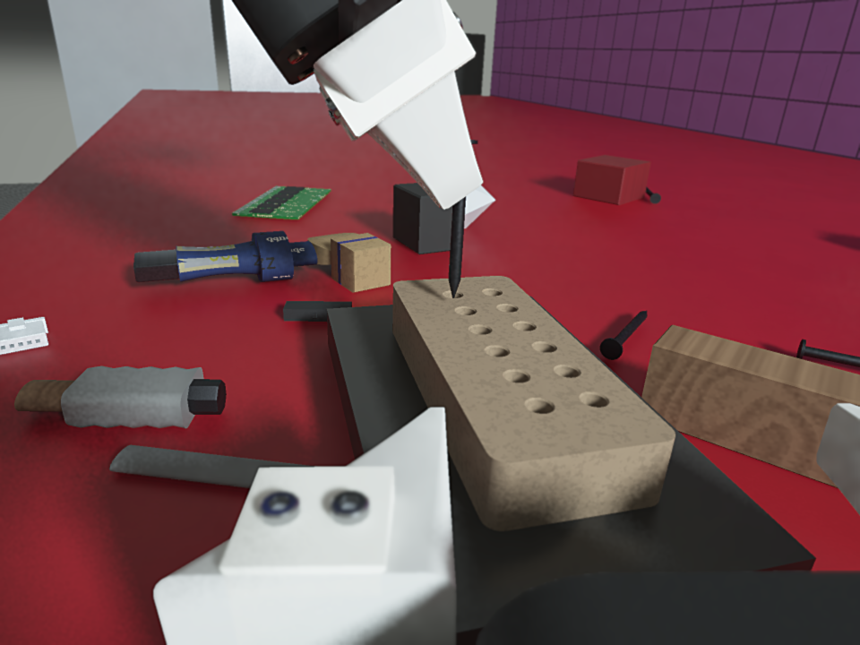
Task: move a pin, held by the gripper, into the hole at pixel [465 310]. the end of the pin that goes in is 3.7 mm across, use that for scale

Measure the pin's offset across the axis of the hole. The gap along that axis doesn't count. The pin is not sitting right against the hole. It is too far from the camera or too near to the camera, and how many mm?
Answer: Too far from the camera, by 3.9 mm.
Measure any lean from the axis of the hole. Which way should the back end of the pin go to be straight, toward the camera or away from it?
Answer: Toward the camera, by 9.1°.
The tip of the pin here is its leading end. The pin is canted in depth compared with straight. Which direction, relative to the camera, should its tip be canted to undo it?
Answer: Away from the camera
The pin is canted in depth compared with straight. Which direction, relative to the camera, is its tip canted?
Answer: Toward the camera
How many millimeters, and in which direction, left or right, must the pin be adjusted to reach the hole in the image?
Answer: 3.9 mm, right
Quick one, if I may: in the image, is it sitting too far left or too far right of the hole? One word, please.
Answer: left
